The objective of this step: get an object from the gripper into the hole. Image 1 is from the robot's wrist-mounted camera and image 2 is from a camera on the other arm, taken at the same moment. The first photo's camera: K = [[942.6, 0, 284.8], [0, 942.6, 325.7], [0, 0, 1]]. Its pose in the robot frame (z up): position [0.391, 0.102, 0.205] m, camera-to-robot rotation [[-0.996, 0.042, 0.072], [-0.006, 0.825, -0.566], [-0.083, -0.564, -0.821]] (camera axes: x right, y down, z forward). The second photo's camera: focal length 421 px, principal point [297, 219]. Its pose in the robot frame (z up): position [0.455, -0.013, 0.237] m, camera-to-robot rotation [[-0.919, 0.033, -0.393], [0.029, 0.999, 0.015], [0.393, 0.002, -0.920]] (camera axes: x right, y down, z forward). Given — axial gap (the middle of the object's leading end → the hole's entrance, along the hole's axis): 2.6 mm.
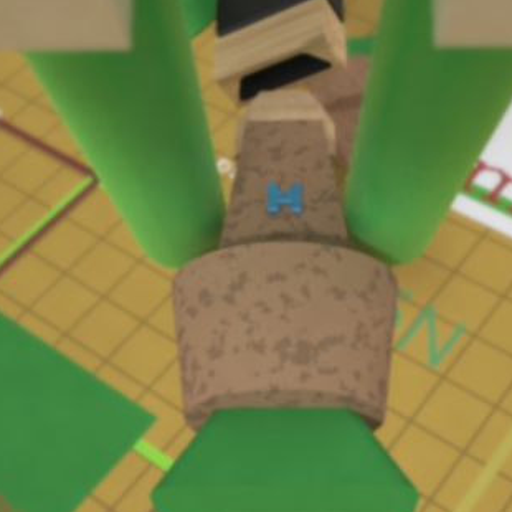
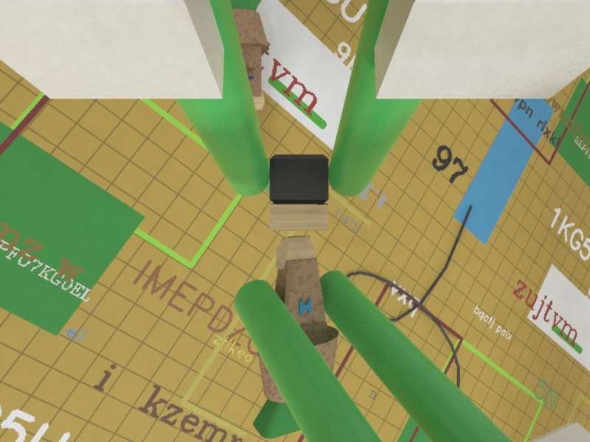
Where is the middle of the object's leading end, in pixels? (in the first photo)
[284, 97]
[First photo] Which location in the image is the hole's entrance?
[279, 75]
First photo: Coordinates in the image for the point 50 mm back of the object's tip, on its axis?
[284, 403]
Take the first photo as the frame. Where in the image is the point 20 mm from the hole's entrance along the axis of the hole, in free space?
[278, 181]
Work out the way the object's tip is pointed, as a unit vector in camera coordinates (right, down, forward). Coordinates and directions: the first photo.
[0.00, -0.87, 0.50]
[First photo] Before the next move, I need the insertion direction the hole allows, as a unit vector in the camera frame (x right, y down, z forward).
[0.00, -0.87, 0.50]
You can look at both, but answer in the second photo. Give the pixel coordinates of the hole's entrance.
[299, 229]
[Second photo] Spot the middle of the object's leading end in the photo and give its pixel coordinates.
[298, 236]
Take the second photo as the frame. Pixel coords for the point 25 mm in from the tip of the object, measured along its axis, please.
[298, 310]
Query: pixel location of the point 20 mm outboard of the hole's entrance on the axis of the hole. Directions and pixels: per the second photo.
[298, 290]
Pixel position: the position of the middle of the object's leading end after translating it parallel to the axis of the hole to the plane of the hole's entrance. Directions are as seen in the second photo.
[298, 228]
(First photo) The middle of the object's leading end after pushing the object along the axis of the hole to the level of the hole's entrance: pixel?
[284, 84]
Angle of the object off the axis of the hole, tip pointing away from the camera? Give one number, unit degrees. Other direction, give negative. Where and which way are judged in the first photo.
0
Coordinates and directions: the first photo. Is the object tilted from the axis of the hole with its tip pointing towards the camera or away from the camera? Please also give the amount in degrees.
0°
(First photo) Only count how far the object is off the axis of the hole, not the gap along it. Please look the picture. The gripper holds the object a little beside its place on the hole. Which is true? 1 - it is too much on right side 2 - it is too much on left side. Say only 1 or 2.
1
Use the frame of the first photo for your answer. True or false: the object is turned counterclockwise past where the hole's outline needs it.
False
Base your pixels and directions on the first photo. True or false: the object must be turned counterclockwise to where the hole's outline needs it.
True
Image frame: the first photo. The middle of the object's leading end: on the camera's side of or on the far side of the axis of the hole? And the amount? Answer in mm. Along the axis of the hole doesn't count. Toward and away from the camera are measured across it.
Far side, 2.0 mm
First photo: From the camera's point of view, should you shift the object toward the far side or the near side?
The near side
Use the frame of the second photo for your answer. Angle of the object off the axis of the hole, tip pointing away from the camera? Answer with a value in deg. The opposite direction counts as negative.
0
